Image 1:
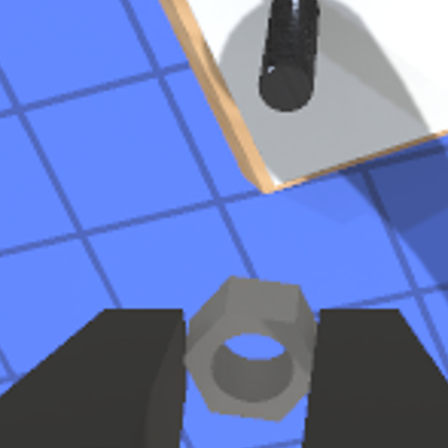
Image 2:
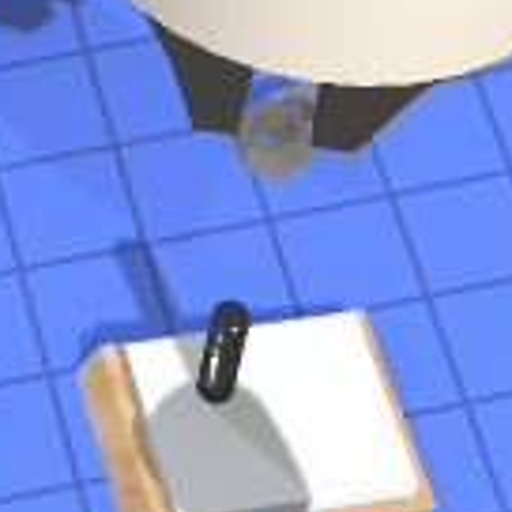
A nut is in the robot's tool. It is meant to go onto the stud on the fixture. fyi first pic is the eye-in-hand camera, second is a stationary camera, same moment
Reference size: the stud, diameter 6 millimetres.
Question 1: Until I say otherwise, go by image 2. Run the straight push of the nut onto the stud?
Yes. It's lined up and straight, so slide it straight on.
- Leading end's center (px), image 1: [257, 326]
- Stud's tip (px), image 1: [285, 89]
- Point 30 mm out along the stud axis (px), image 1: [266, 258]
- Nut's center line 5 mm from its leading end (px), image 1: [252, 367]
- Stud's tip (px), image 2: [232, 314]
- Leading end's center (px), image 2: [269, 150]
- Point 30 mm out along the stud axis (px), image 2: [260, 191]
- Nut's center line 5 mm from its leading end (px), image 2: [274, 128]
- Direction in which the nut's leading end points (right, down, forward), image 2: [-0.09, 0.67, 0.74]
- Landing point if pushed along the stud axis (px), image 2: [231, 314]
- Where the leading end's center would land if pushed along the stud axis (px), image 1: [285, 89]
